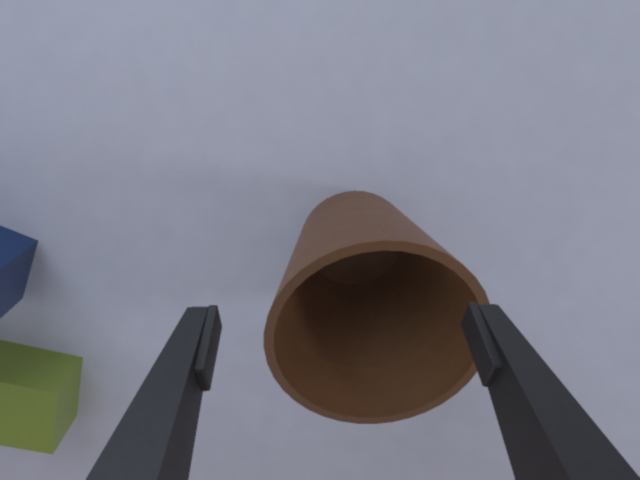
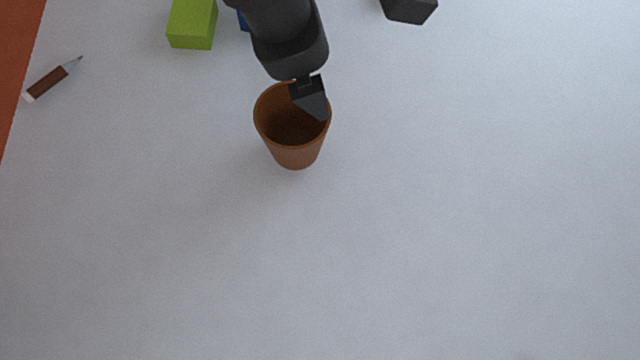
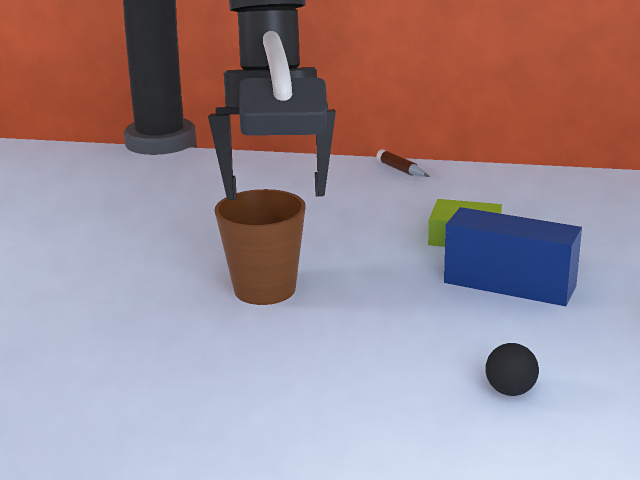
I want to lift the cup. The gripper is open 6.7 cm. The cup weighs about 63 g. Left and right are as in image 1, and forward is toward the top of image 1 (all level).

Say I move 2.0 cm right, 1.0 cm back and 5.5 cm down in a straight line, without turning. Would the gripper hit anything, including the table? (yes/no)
yes
